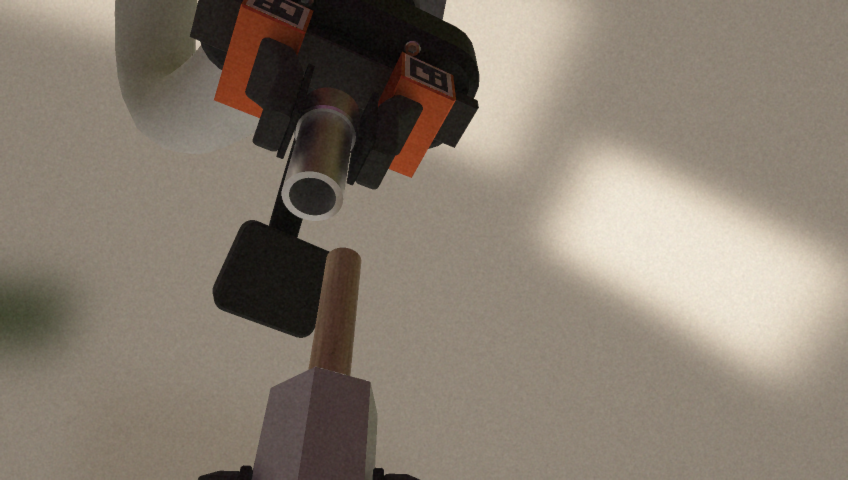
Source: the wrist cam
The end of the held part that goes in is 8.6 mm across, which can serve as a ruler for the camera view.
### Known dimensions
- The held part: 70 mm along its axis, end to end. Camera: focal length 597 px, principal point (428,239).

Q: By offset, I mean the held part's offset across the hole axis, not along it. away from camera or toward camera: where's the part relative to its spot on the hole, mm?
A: away from camera, 15.9 mm

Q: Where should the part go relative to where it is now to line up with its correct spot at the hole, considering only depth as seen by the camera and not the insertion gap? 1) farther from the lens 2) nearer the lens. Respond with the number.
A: 2

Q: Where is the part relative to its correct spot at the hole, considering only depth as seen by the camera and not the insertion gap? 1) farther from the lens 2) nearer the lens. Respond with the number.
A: 1

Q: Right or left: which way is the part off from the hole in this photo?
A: It's off to the right.

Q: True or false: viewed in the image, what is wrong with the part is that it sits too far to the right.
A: True
